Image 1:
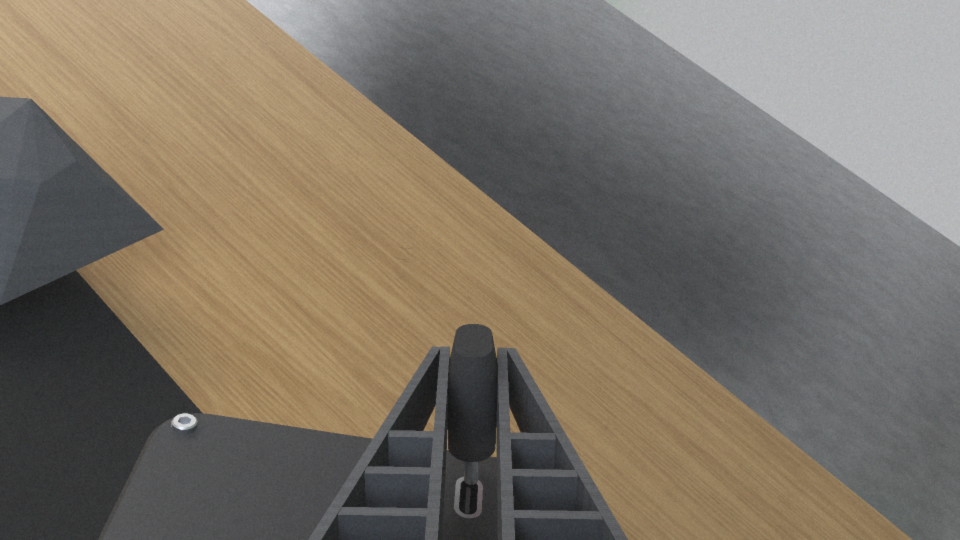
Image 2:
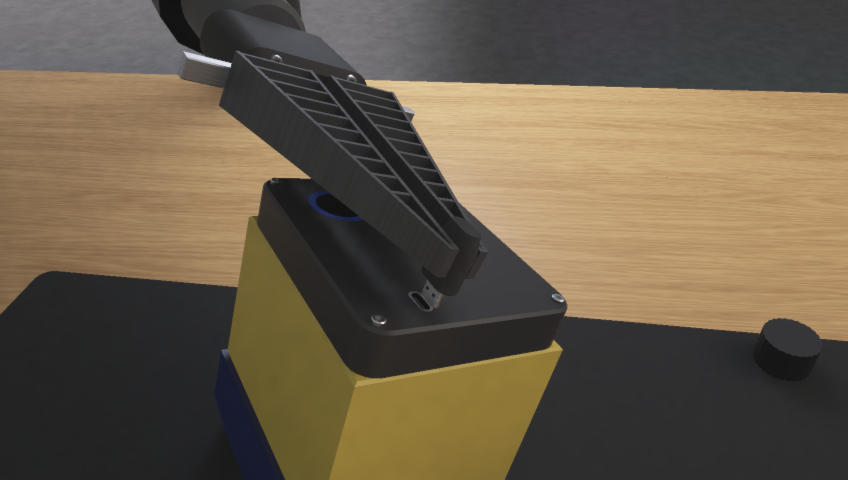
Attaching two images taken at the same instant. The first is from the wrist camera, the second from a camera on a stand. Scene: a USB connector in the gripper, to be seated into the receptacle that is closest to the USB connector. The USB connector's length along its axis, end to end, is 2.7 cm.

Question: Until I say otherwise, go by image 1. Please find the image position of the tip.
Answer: (471,470)
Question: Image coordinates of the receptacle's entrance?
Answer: (468,496)
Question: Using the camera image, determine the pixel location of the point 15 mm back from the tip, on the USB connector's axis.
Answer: (472,399)
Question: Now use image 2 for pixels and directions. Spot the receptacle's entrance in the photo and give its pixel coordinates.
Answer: (420,301)
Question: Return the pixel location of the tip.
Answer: (429,300)
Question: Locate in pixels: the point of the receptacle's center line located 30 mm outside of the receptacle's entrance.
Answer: (447,216)
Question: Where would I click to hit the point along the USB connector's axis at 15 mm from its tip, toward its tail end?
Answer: (449,260)
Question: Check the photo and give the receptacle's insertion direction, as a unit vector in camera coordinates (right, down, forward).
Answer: [-0.26, 0.86, 0.45]
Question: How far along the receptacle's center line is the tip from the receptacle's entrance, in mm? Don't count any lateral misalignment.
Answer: 2.9 mm
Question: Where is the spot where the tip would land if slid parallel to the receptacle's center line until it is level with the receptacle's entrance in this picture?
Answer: (426,308)
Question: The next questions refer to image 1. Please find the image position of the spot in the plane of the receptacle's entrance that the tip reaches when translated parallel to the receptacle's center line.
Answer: (468,483)
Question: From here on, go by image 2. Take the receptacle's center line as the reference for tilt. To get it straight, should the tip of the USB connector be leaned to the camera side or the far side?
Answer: Lean it 3° to the far side.
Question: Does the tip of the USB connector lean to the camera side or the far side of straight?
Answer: It leans to the camera side, by 3°.
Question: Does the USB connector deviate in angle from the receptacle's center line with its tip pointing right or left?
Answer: Left
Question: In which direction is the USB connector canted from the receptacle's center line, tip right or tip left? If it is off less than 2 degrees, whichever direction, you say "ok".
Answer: Left
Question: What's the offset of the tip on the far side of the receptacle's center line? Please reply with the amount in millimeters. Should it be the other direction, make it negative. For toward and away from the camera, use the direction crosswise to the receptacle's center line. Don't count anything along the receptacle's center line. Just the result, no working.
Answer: -2.7
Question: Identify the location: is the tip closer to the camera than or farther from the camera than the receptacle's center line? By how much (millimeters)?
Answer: 2.7 mm closer
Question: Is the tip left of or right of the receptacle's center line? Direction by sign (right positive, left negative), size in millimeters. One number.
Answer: 2.4
